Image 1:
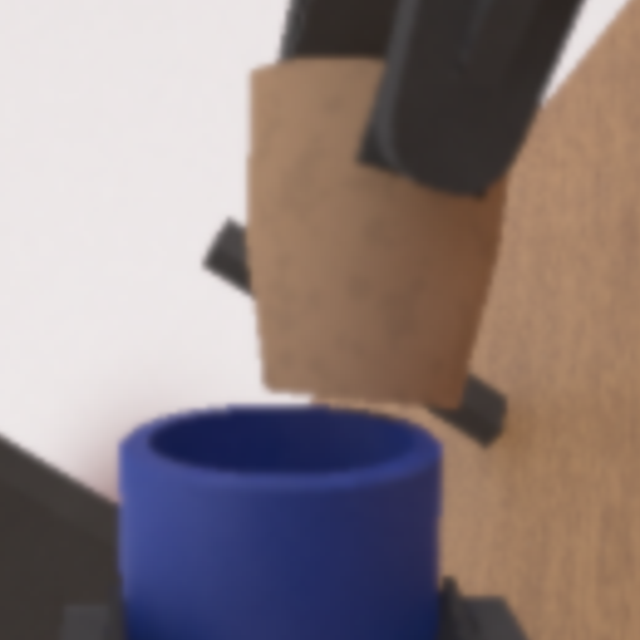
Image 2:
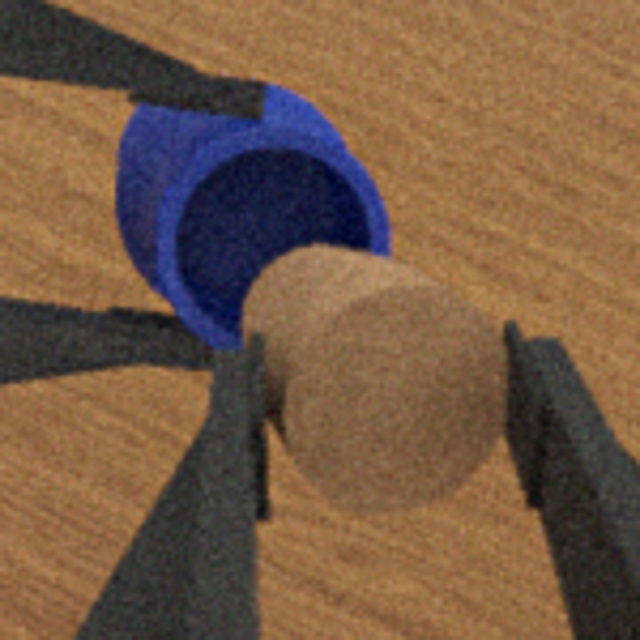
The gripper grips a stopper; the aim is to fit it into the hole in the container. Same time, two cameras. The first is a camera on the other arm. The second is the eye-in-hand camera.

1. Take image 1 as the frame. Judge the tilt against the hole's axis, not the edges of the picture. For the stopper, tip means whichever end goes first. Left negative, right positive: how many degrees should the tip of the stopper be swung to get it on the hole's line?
4°

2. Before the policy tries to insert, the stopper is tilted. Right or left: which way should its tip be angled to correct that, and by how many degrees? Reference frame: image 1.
Right, 4 degrees

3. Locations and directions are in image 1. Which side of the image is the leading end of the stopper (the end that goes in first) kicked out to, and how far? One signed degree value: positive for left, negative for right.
4°

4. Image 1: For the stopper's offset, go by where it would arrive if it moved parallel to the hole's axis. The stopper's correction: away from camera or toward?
Toward the camera.

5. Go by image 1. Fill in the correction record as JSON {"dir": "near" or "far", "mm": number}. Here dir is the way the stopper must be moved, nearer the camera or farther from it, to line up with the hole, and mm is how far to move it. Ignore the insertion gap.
{"dir": "near", "mm": 5.8}

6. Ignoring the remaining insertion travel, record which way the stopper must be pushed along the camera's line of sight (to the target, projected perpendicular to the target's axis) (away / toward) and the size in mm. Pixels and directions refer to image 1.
Toward, 5.8 mm

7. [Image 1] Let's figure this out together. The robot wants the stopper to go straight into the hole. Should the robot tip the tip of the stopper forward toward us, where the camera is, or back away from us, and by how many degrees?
Back away from us, 11 degrees.

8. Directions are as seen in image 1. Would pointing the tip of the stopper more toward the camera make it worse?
Yes

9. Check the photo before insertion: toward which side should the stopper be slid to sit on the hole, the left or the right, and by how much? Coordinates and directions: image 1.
The left, 6.1 mm
